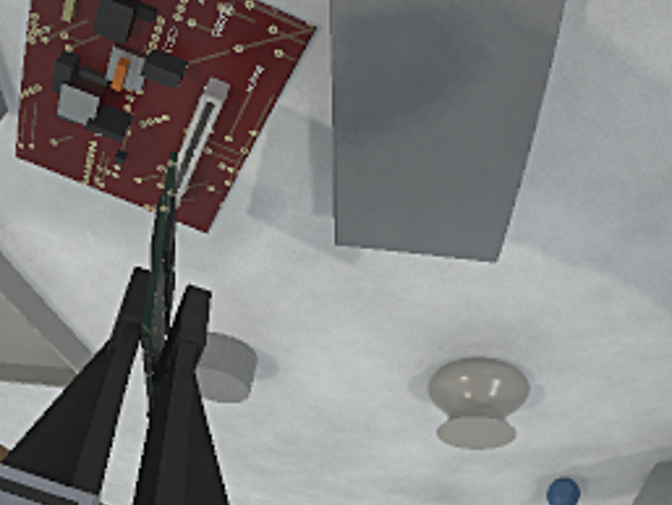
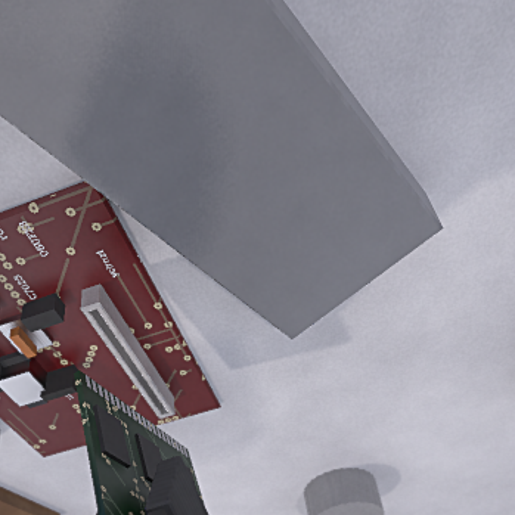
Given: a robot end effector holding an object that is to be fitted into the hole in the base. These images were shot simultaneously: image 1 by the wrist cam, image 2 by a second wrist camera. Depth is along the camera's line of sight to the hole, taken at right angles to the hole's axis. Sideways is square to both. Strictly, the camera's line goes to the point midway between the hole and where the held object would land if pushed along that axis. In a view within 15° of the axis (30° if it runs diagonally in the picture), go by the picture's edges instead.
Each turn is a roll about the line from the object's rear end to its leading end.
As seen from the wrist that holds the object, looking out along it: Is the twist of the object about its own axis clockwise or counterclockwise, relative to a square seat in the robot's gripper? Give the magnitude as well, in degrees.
counterclockwise, 12°
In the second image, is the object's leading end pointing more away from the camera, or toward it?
away
